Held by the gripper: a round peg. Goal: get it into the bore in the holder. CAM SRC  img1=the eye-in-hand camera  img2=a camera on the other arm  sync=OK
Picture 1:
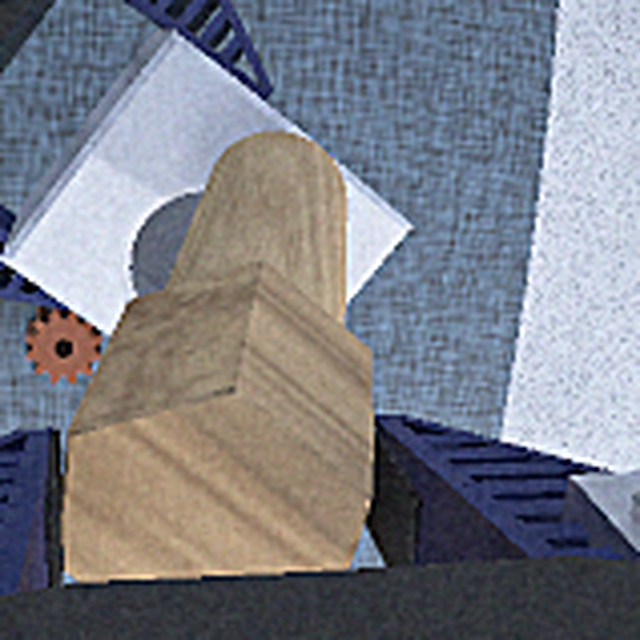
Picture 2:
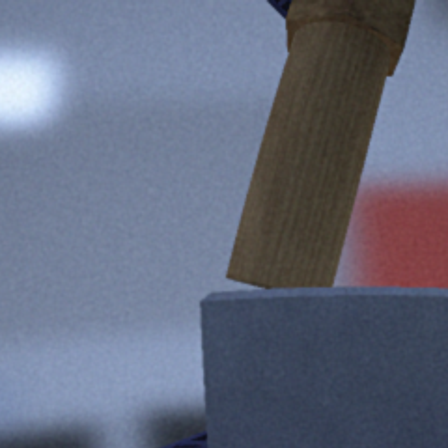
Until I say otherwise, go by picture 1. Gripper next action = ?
Swing the round peg's rear end 13° right and 10° up in the image, pivoting on its tip. Move the round peg 12 mm left and 15 mm down in the image. Then slide it straight in.
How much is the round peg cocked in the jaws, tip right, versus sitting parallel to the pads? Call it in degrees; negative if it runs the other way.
13
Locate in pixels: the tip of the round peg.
(277, 197)
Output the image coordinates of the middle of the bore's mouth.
(206, 268)
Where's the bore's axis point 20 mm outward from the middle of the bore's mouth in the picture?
(218, 294)
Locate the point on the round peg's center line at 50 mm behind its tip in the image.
(253, 313)
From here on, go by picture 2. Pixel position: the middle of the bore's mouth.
(356, 302)
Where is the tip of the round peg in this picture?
(277, 289)
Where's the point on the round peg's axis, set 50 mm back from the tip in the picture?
(324, 109)
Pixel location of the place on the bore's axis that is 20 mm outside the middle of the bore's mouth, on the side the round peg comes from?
(352, 224)
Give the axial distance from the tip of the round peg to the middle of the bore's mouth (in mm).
4 mm
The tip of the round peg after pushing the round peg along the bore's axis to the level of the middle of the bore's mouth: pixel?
(277, 305)
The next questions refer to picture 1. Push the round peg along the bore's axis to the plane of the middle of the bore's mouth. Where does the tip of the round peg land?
(273, 194)
